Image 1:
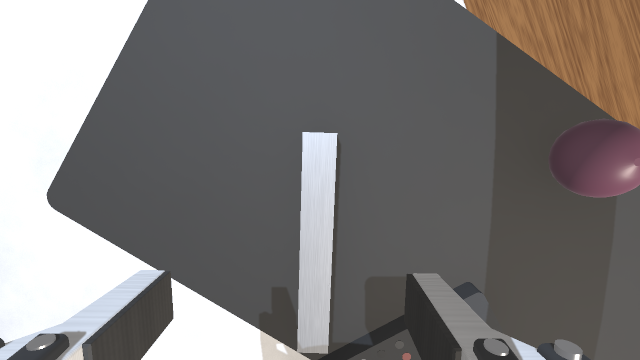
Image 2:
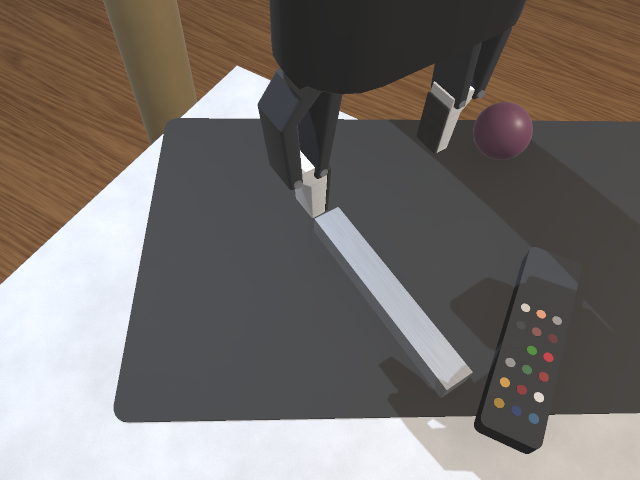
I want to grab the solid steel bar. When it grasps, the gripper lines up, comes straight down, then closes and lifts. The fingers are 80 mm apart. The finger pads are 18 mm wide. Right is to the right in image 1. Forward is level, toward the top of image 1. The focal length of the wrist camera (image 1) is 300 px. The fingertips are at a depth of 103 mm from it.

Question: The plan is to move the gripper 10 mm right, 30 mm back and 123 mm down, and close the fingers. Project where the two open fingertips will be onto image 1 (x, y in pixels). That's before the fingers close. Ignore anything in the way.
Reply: (266, 245) and (371, 247)

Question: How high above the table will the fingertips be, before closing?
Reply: 10 mm

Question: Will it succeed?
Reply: Yes.

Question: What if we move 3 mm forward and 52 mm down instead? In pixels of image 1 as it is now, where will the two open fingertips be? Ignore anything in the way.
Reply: (221, 234) and (376, 236)

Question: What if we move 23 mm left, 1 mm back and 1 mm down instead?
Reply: (107, 294) and (337, 296)

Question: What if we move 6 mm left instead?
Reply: (154, 294) and (386, 297)
